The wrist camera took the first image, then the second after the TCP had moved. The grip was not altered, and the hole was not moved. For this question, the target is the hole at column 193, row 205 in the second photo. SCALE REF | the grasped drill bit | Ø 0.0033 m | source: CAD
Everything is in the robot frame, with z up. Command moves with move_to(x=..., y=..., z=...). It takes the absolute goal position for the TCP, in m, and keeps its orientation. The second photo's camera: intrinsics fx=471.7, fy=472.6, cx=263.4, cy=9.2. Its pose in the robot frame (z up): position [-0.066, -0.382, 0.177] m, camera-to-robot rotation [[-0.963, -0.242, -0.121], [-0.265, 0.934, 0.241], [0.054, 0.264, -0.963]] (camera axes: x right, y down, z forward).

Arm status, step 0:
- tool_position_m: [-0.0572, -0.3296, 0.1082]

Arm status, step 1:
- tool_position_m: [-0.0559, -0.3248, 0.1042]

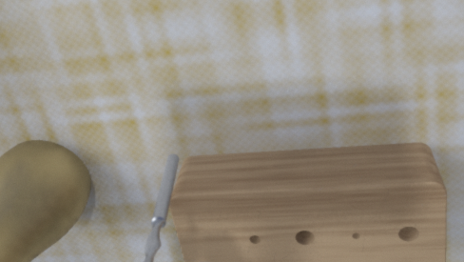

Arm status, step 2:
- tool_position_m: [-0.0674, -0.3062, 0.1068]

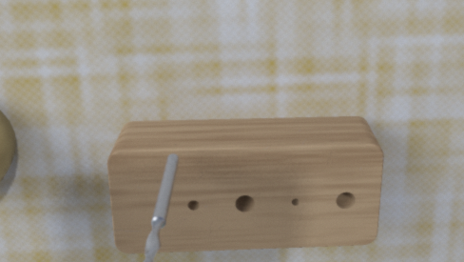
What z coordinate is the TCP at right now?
0.1068
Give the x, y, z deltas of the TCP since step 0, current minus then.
[-0.0102, 0.0234, -0.0014]
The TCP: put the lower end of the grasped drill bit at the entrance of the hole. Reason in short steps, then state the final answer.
Now at [-0.0674, -0.3062, 0.1068]
Move by [-0.0093, 0.0175, -0.0052]
x: -0.0674 - 0.0093 = -0.0767
y: -0.3062 + 0.0175 = -0.2887
z: 0.1068 - 0.0052 = 0.1016
So: move_to(x=-0.0767, y=-0.2887, z=0.1016)
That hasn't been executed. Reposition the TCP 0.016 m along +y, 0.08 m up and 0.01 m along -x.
move_to(x=-0.0774, y=-0.2902, z=0.1868)
